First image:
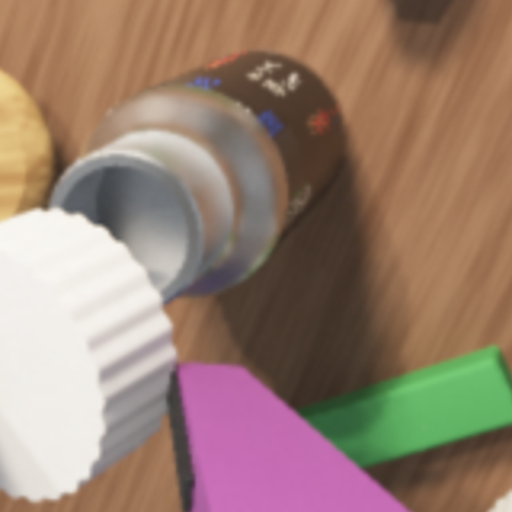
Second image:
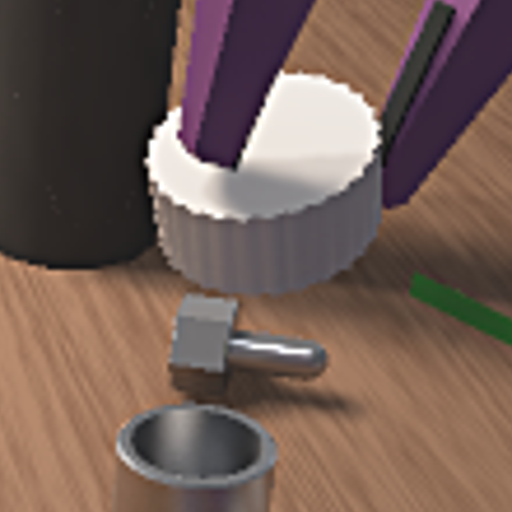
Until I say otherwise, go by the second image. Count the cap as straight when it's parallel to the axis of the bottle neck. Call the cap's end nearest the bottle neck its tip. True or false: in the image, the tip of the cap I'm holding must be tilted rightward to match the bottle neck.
False
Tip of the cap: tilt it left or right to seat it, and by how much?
Left by 10°
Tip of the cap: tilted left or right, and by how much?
Right by 10°
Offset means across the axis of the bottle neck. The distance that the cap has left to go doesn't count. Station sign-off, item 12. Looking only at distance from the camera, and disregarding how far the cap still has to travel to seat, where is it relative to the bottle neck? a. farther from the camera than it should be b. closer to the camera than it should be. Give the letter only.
a
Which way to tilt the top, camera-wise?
Away from the camera.
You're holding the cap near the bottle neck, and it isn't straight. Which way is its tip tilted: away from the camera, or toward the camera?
away
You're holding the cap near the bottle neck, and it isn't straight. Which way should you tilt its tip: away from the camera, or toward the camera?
toward
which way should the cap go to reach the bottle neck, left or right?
left
